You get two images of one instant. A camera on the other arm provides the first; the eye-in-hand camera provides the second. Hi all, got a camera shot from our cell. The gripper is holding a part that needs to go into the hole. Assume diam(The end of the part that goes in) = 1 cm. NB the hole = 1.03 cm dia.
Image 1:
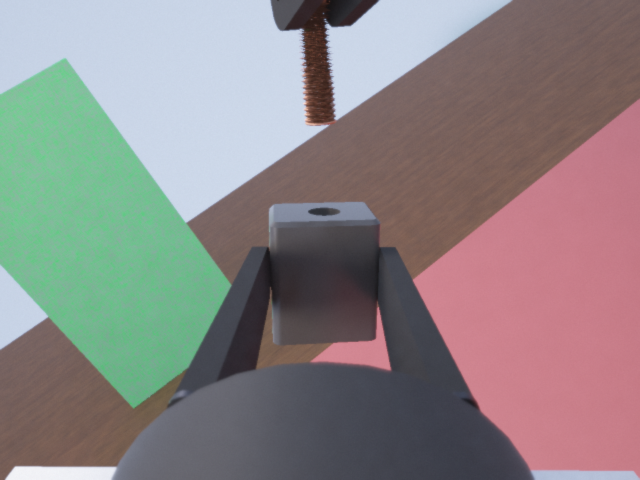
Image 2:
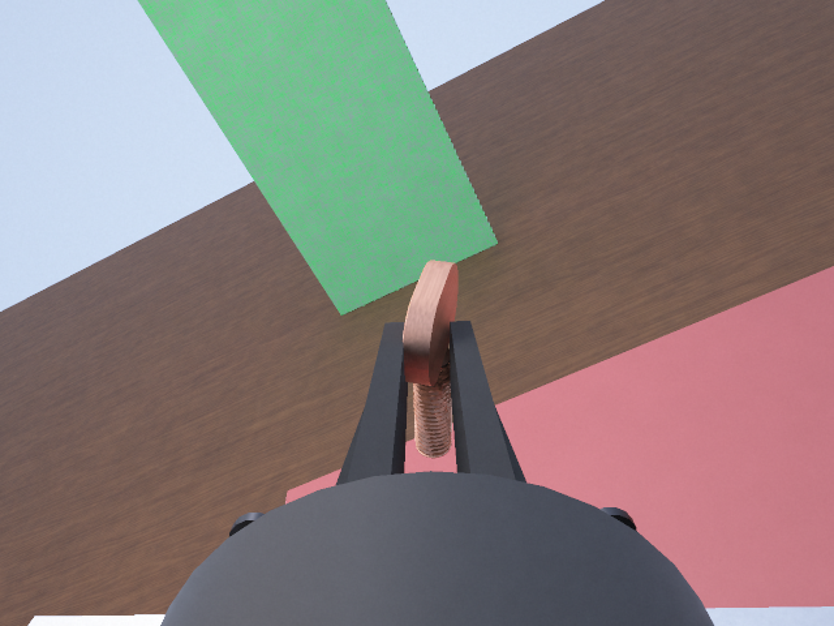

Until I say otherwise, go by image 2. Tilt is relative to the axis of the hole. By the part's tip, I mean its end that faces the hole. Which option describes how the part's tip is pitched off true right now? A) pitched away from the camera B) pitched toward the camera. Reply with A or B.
A

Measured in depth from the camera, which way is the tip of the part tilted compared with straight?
Away from the camera

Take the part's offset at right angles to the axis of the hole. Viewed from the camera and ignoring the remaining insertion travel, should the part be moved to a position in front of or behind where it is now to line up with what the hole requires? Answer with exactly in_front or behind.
in_front

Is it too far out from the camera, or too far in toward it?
Too far out from the camera, 3.3 mm.

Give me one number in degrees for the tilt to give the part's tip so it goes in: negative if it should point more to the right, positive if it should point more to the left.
+5°

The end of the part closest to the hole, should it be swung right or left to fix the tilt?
It should be swung left.
